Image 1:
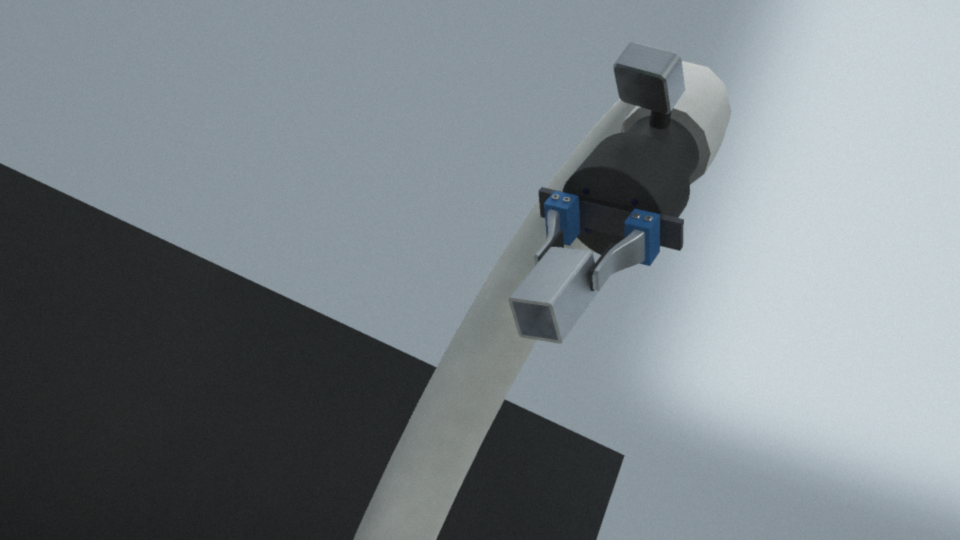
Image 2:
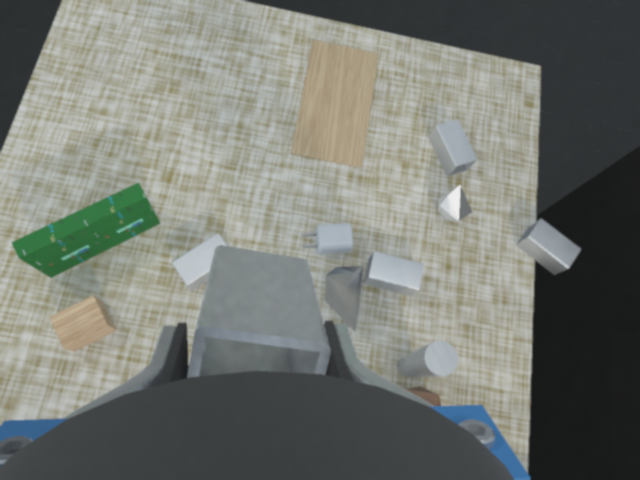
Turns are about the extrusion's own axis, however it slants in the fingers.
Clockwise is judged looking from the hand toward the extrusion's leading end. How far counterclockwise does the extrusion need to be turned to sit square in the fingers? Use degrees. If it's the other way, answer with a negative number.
10

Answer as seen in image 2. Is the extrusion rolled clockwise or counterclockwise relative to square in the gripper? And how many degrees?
Clockwise, 10°

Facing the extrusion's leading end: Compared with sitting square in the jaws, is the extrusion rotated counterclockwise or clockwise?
Counterclockwise
